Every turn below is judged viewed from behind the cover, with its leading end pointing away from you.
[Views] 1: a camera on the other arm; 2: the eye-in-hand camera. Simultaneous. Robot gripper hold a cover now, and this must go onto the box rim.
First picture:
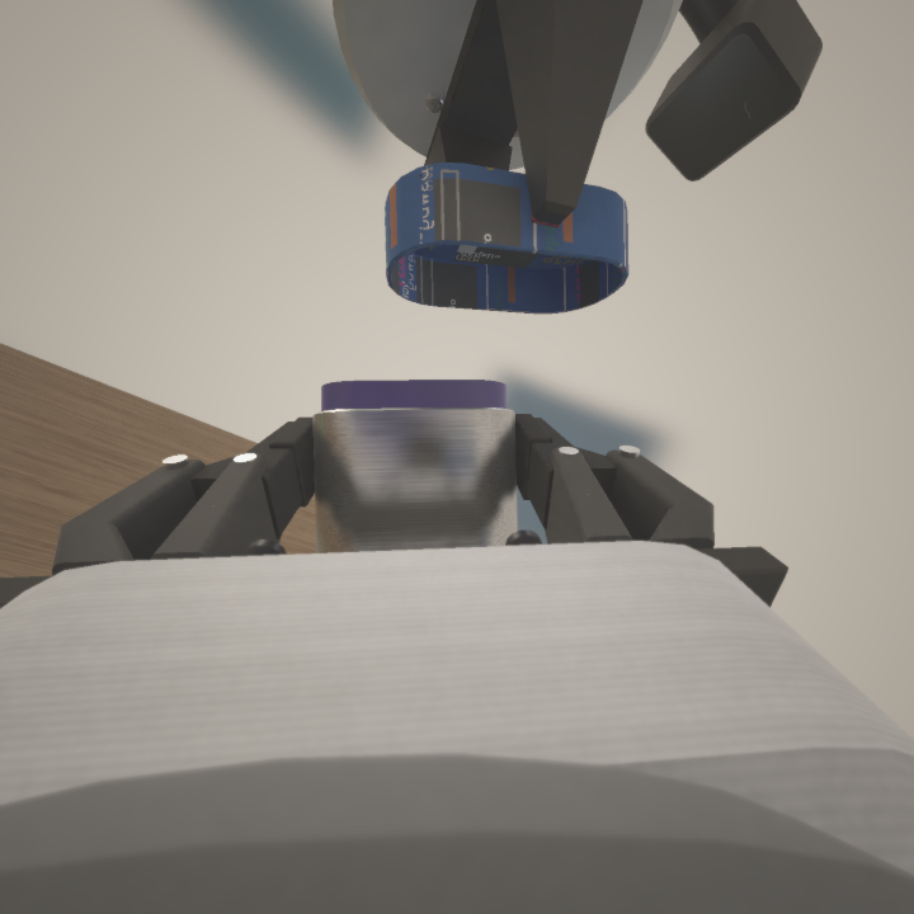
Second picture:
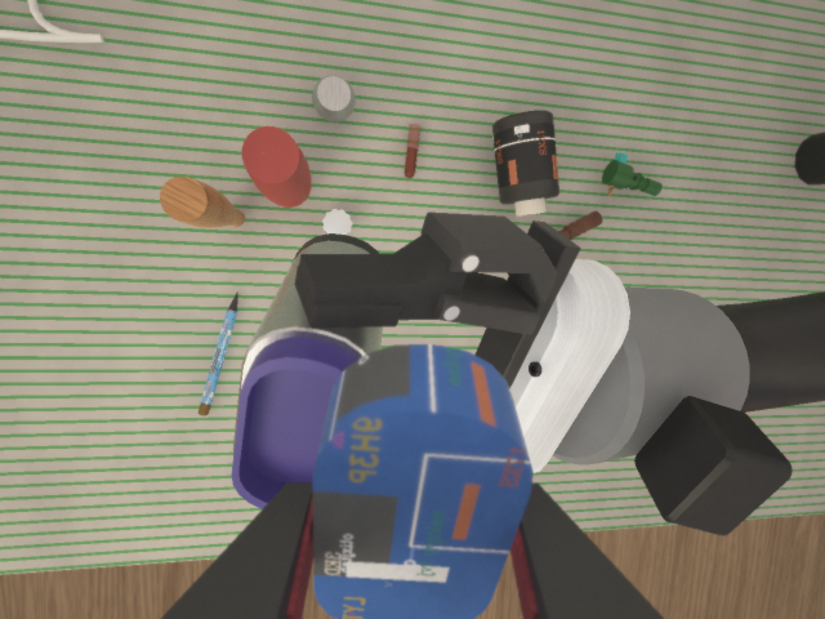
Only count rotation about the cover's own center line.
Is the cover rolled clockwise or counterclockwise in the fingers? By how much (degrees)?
clockwise, 6°

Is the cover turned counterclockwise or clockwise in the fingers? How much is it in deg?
clockwise, 6°
